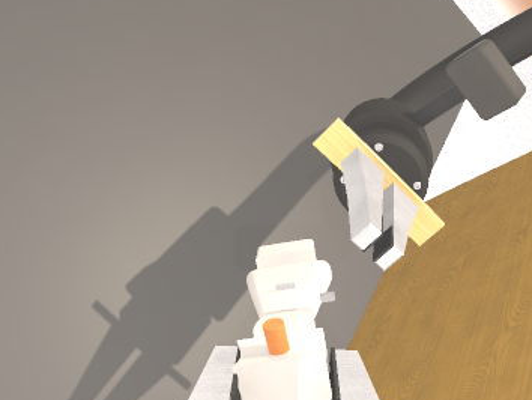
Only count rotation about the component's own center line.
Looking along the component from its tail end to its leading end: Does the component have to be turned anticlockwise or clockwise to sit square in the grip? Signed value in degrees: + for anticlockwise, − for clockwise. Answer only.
-12

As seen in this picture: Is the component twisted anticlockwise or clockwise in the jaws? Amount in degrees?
12 degrees anticlockwise
